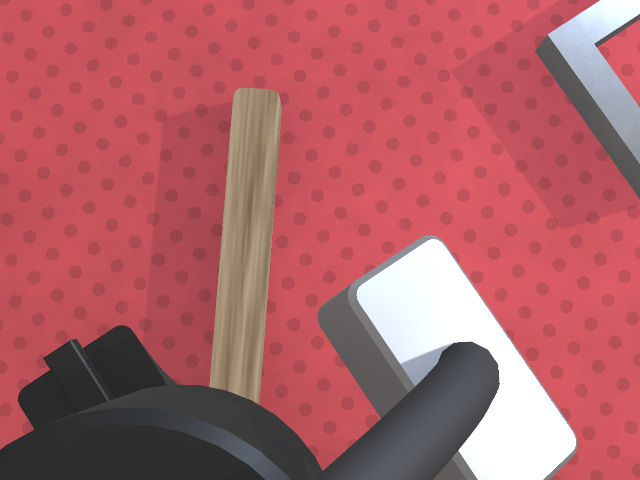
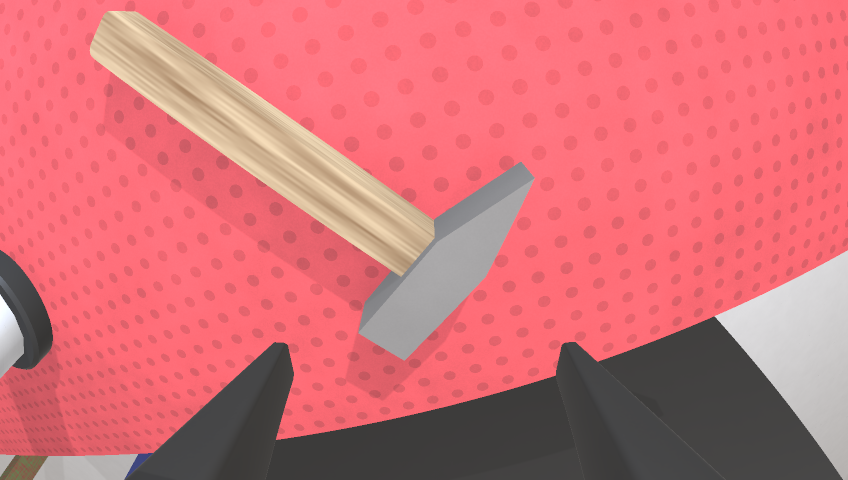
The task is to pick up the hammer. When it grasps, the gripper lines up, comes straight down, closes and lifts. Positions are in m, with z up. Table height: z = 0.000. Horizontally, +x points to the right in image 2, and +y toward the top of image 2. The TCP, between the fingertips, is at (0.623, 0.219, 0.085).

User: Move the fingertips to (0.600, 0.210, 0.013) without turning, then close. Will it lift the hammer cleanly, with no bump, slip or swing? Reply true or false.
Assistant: false

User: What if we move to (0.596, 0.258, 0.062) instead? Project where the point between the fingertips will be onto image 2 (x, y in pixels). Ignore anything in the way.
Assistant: (322, 186)

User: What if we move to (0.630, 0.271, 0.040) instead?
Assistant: (449, 124)

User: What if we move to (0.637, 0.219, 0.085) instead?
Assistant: (479, 362)

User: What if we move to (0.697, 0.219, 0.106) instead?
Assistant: (716, 396)
